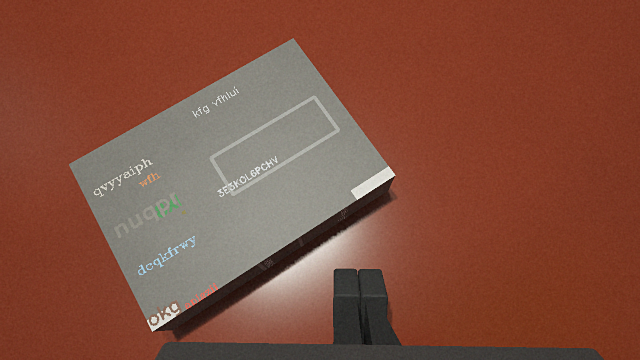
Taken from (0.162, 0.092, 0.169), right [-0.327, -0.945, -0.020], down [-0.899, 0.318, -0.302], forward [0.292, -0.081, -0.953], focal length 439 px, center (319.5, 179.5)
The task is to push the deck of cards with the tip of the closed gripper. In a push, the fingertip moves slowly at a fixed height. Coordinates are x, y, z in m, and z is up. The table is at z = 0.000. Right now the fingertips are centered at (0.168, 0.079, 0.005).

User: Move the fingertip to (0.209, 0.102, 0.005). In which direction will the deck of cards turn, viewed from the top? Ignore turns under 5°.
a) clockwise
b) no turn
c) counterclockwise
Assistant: b

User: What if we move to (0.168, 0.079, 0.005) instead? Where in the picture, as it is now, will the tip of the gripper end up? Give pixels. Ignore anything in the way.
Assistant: (357, 291)
